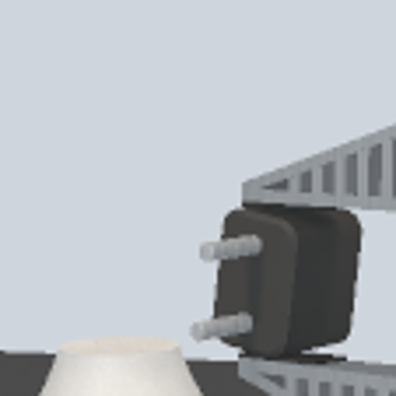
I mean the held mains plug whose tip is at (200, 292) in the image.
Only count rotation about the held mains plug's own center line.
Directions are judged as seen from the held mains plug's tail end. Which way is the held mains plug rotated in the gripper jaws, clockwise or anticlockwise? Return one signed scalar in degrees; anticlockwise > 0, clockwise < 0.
9
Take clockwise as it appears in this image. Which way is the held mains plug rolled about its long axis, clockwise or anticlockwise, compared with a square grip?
clockwise
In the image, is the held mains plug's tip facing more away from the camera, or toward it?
toward
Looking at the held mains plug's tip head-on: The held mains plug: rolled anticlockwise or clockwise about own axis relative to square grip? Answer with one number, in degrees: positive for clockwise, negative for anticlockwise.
9
